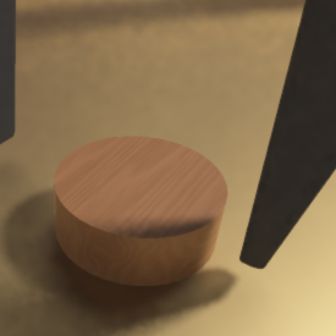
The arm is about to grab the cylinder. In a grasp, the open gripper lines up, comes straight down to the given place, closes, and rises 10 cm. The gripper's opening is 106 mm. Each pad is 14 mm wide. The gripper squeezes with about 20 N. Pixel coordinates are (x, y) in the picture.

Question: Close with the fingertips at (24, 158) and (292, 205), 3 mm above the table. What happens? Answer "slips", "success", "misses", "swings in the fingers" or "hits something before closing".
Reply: slips
